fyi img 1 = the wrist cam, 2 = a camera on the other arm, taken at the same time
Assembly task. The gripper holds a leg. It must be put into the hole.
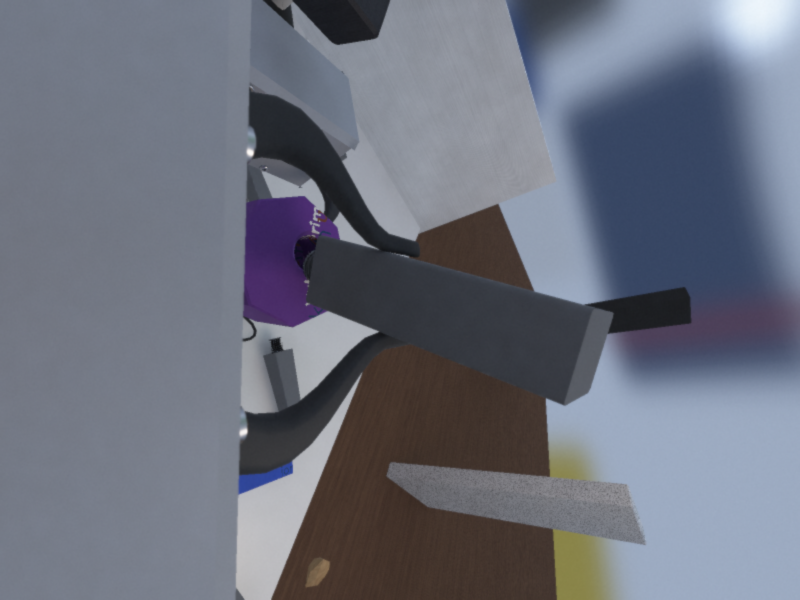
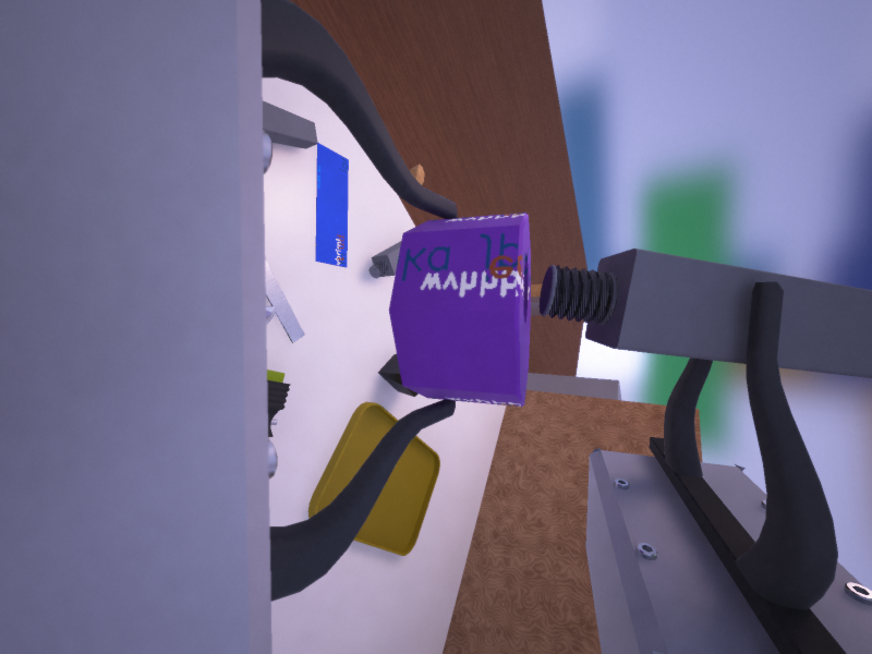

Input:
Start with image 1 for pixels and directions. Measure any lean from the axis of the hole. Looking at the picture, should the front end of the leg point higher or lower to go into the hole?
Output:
lower
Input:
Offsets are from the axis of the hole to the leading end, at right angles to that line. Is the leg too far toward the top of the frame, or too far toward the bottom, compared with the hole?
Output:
Too far toward the bottom
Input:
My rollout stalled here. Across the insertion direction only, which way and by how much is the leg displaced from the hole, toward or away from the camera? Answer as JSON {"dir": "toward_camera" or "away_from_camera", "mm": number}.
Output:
{"dir": "toward_camera", "mm": 1.5}
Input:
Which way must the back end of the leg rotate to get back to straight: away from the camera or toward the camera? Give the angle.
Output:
Away from the camera, 11°
